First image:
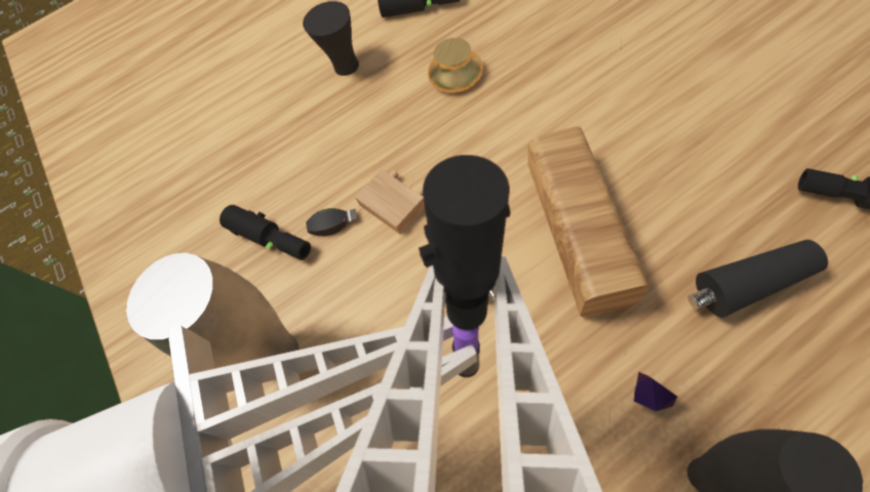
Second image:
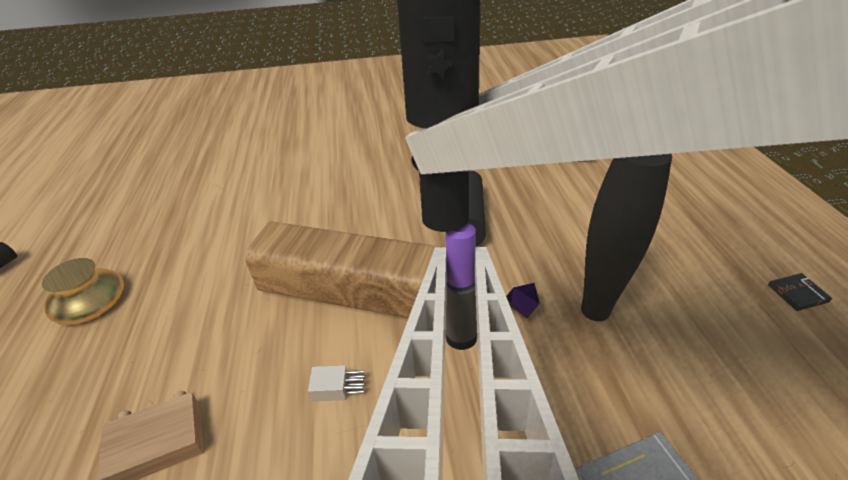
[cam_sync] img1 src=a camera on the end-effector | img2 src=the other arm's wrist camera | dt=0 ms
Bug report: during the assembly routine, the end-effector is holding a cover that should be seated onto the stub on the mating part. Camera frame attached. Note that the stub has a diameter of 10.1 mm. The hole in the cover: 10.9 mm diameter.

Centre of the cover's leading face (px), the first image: (466, 311)
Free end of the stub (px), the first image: (465, 326)
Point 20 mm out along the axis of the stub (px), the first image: (465, 305)
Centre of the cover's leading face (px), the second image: (445, 219)
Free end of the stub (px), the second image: (460, 226)
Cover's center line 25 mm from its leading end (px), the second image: (443, 150)
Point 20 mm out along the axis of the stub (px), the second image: (459, 172)
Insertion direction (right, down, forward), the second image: [0.05, 0.82, 0.57]
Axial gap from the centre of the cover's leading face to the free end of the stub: 1.1 mm
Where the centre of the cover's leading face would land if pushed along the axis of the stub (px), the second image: (445, 222)
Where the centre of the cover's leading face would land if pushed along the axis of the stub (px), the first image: (466, 312)
